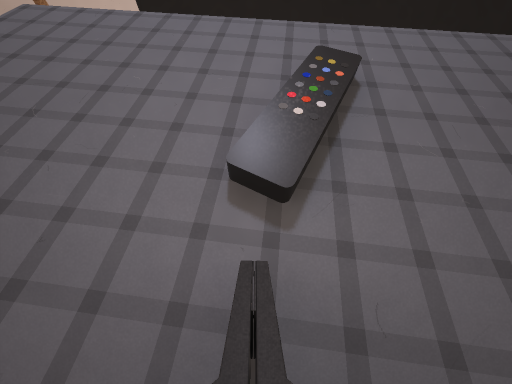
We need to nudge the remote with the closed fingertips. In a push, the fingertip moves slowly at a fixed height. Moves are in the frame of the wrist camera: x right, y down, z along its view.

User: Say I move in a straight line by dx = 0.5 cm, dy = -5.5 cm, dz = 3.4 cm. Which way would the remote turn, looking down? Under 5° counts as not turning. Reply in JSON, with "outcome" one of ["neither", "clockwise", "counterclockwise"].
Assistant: {"outcome": "neither"}
